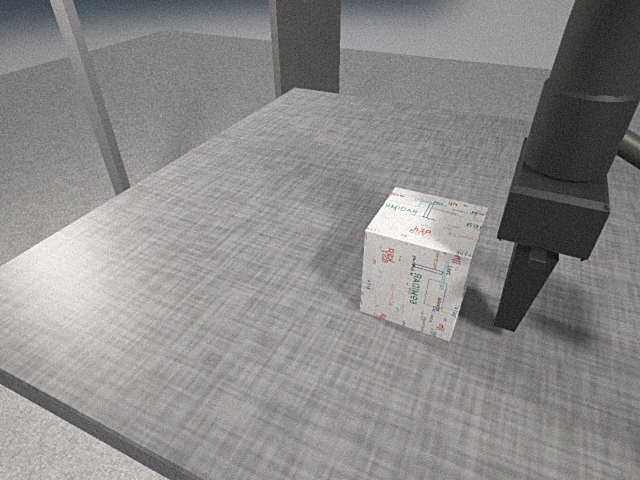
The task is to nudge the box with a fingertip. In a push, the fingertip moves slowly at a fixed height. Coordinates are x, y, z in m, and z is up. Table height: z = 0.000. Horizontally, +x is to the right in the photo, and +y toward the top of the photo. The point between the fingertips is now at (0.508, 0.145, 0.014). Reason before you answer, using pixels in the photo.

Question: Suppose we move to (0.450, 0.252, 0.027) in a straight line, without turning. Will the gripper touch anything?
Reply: Path of the gripper's tip: (504, 324) to (411, 235)
Height above the table: 0.014 m to 0.027 m
After 0.033 m, a finger hits the box at (480, 227).
Answer: Yes
